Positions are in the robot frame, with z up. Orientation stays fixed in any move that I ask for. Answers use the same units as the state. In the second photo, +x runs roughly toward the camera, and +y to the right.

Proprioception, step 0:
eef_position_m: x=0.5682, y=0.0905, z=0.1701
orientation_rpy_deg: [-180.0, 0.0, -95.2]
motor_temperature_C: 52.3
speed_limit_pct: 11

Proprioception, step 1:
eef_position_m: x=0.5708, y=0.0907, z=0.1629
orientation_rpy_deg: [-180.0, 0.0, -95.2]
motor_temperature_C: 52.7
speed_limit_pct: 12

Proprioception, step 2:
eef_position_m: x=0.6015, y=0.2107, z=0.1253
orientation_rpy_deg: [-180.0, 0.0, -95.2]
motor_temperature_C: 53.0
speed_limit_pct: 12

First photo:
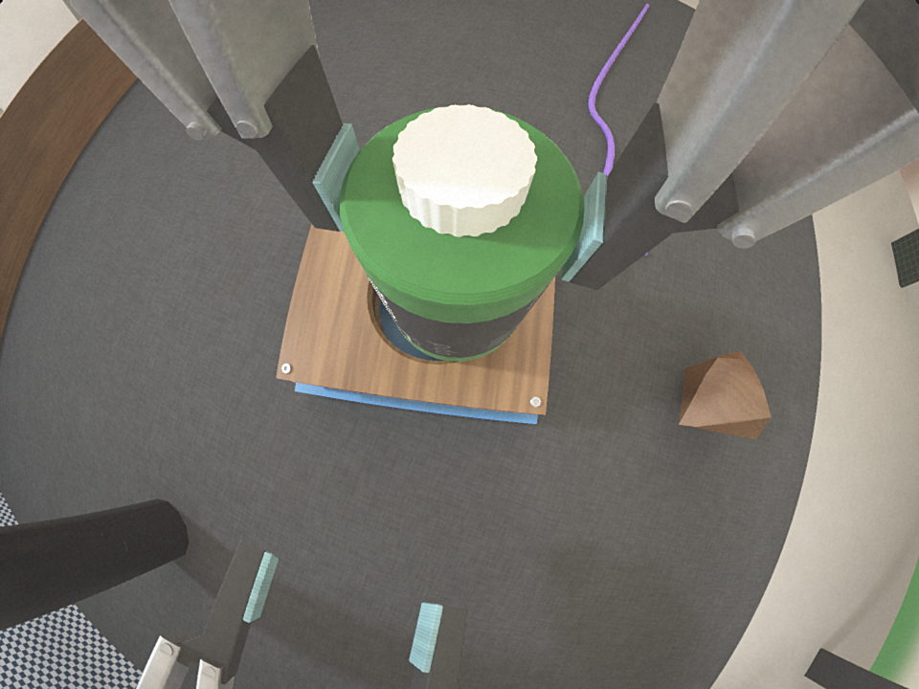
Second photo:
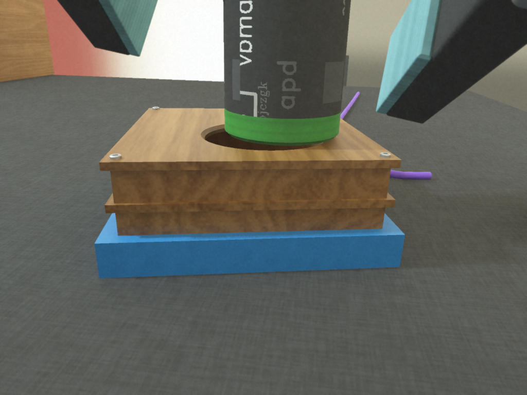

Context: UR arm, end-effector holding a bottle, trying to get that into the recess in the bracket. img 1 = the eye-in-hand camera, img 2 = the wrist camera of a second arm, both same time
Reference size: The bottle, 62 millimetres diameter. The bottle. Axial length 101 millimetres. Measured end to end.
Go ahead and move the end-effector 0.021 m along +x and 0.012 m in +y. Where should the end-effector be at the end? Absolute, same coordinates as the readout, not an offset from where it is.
x=0.6225, y=0.2227, z=0.1253
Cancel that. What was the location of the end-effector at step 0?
x=0.5682, y=0.0905, z=0.1701
